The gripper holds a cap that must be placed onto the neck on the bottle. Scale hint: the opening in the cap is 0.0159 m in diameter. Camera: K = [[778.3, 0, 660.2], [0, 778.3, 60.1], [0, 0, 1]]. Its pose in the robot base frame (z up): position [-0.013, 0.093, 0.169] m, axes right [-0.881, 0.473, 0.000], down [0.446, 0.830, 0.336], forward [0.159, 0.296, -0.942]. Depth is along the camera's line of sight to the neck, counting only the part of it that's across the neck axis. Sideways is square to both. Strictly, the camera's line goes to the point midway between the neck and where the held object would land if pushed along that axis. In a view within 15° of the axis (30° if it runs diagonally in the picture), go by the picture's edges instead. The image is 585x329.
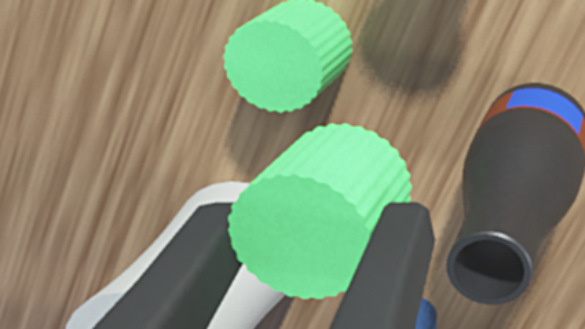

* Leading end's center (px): [348, 181]
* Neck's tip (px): [489, 270]
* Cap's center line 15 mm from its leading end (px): [305, 231]
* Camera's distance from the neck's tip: 14.1 cm
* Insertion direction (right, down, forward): [0.00, -0.34, 0.94]
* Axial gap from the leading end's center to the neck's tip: 0.2 cm
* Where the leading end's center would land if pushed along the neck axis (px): [352, 176]
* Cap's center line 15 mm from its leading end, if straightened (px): [309, 231]
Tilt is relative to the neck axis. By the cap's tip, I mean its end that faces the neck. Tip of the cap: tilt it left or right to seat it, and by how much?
Left by 2°
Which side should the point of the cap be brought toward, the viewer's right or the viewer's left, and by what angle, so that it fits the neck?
The viewer's left, 2°
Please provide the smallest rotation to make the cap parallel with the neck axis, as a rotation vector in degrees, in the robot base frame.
[-1, -2, 0]
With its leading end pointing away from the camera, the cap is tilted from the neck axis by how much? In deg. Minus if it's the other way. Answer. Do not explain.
-1
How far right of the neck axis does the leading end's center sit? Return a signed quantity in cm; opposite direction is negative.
-2.7
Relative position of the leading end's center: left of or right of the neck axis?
Left
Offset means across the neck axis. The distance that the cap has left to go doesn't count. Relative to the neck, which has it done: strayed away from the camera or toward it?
toward
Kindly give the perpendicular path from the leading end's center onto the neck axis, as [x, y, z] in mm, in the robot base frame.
[-9.9, 25.8, 0.0]
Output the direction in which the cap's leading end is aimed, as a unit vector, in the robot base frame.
[-0.03, 0.02, -1.00]
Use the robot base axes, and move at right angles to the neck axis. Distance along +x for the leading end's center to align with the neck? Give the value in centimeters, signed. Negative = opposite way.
-1.0
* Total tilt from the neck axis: 2 degrees
